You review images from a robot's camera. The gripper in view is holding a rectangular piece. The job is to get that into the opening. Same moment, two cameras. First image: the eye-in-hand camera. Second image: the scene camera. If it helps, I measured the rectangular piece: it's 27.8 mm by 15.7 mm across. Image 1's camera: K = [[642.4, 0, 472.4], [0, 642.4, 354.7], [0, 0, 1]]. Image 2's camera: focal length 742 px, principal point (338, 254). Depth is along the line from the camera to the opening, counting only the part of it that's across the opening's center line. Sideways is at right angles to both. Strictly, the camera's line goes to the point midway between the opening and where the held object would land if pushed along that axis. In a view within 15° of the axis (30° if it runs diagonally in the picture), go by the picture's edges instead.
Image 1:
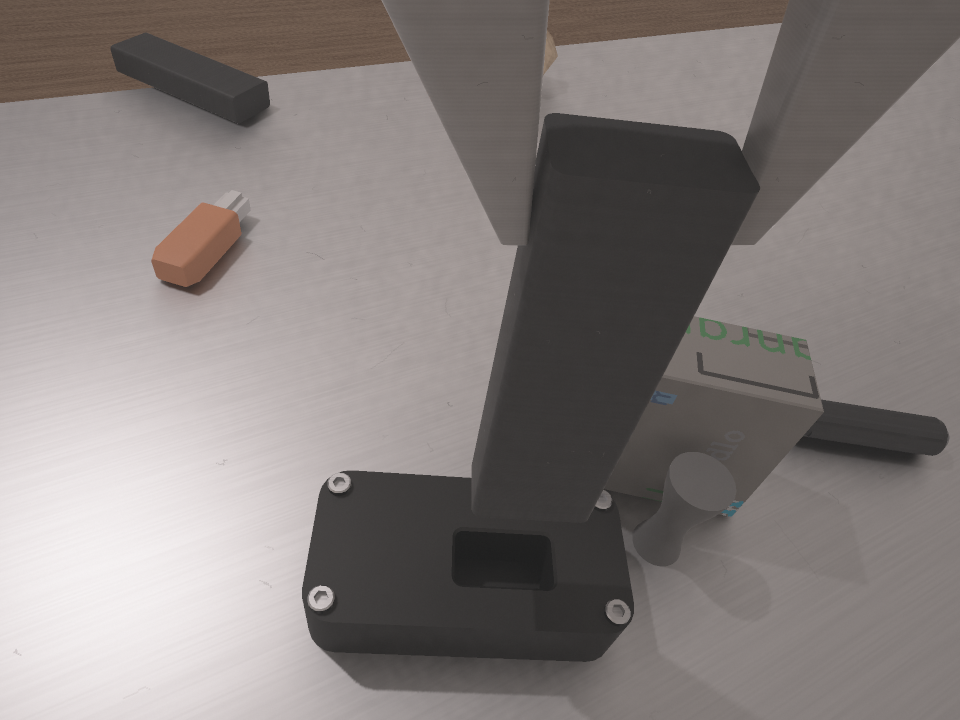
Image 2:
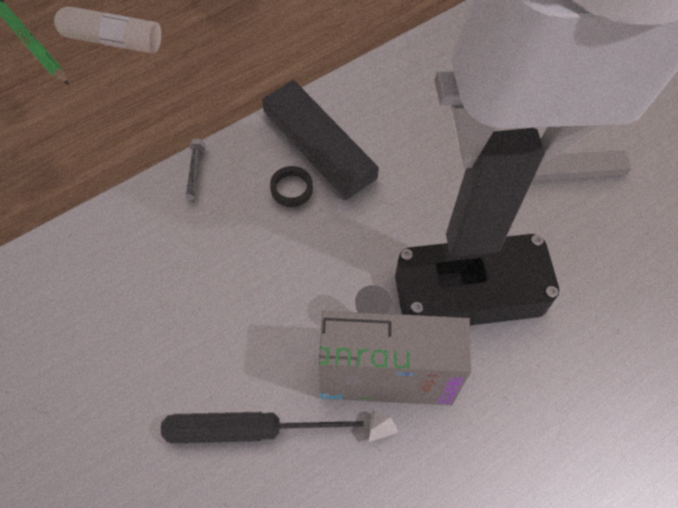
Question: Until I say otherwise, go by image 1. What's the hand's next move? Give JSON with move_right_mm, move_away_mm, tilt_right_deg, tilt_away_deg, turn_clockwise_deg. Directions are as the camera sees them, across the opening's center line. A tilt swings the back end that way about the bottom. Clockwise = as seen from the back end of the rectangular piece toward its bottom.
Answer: {"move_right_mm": -0.1, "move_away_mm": -0.1, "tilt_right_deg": 0, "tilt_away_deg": 0, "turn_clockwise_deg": 0}
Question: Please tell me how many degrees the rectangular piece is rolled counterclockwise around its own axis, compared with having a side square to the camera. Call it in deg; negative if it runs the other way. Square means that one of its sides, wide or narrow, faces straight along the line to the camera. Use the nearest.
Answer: 20
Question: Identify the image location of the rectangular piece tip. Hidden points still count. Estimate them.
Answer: (529, 489)
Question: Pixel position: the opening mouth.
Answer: (504, 558)
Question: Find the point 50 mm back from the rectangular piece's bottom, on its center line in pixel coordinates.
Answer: (578, 350)
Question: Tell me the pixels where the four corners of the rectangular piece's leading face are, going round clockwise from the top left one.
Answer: (471, 458), (582, 465), (590, 523), (471, 516)
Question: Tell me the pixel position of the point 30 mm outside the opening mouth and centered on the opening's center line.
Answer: (523, 506)
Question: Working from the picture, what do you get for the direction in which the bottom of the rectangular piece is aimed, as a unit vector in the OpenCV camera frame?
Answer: [-0.11, 0.66, 0.74]
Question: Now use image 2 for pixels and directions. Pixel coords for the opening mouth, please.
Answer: (461, 271)
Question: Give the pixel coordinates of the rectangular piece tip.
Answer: (472, 241)
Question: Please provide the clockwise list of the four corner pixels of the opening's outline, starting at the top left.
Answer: (435, 261), (482, 256), (488, 281), (440, 286)
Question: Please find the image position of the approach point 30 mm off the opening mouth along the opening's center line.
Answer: (470, 248)
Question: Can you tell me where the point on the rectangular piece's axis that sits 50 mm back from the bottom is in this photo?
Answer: (491, 193)
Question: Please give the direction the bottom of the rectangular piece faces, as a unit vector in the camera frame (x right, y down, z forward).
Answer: [-0.02, 0.45, 0.89]
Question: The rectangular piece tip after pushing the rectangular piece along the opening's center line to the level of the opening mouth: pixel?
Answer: (461, 271)
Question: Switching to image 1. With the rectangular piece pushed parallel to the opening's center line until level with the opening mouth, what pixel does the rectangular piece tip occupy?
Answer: (504, 557)
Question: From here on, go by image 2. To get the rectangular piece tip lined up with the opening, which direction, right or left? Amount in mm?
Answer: right, 0.1 mm
